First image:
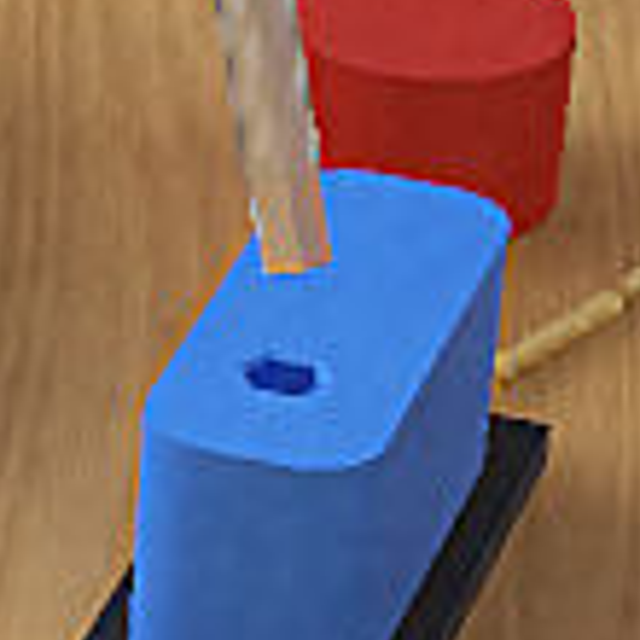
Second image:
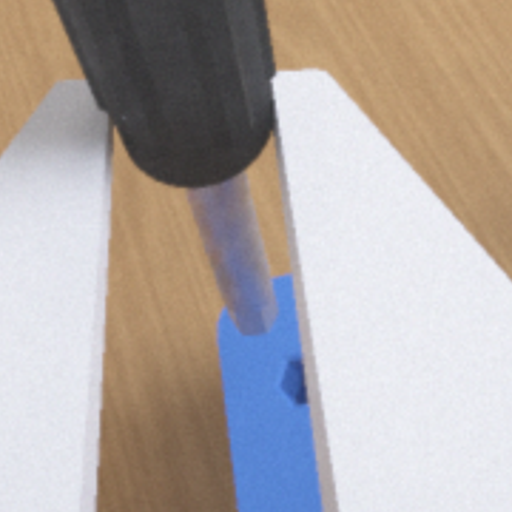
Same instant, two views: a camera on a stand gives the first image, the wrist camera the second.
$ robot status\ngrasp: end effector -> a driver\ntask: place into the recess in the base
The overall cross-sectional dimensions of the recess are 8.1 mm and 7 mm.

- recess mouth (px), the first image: (285, 373)
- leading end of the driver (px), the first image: (297, 262)
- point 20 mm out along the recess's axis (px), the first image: (300, 187)
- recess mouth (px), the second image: (302, 380)
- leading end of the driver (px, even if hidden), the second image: (254, 315)
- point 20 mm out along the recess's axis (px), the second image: (260, 341)
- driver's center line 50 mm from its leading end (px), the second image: (205, 150)
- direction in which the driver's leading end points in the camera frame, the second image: [0.16, 0.56, 0.81]
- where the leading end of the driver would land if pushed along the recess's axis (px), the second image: (285, 345)
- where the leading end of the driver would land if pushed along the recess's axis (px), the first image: (285, 404)

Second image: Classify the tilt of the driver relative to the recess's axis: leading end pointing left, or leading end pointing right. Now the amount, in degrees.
left, 13°

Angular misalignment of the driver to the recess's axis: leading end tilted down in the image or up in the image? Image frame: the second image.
down

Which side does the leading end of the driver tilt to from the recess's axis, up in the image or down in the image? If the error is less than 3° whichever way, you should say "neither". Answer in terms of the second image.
neither

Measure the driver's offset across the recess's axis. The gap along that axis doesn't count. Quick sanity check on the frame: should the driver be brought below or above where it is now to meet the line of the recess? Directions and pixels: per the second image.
Below

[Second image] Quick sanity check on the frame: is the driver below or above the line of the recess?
Above

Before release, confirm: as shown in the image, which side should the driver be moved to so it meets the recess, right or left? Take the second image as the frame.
Right

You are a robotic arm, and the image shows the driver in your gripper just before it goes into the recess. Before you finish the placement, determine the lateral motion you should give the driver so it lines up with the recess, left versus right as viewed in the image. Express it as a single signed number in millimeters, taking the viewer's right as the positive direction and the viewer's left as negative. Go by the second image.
+2.4 mm

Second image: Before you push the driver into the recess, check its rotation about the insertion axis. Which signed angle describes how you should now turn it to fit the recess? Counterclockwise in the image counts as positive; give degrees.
+5°

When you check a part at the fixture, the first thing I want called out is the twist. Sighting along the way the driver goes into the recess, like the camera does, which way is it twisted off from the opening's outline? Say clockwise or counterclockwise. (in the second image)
clockwise
